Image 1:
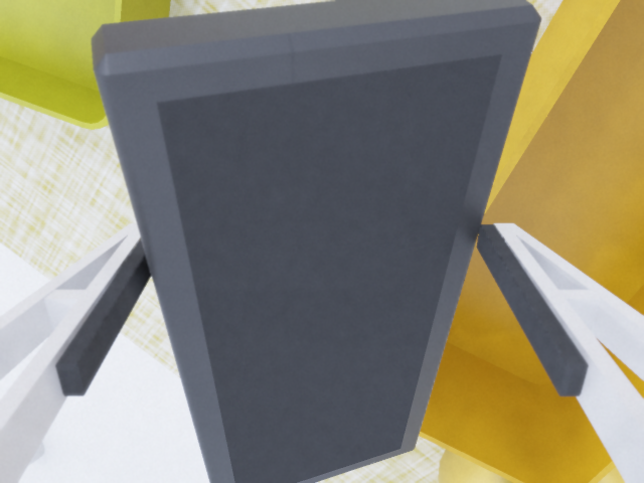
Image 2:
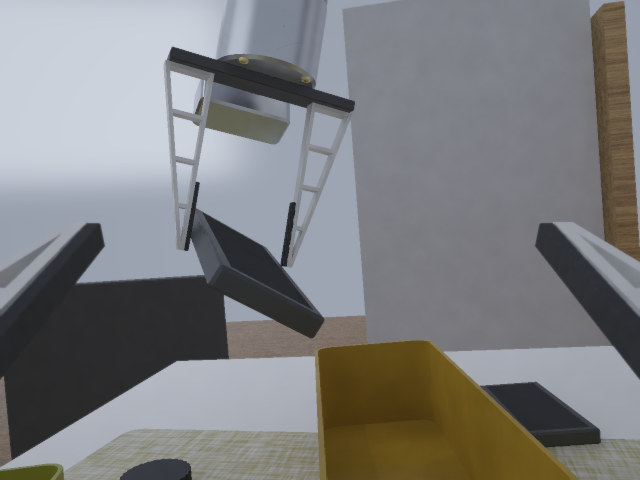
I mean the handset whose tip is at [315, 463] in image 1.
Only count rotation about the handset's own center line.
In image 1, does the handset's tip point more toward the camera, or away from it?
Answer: Away
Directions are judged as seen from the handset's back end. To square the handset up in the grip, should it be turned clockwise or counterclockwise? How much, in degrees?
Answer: Clockwise, 19°
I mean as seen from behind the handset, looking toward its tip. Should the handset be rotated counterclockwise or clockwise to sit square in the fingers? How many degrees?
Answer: Clockwise, 19°
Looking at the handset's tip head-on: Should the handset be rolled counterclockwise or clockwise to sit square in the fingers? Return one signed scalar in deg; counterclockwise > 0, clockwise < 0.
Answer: 19
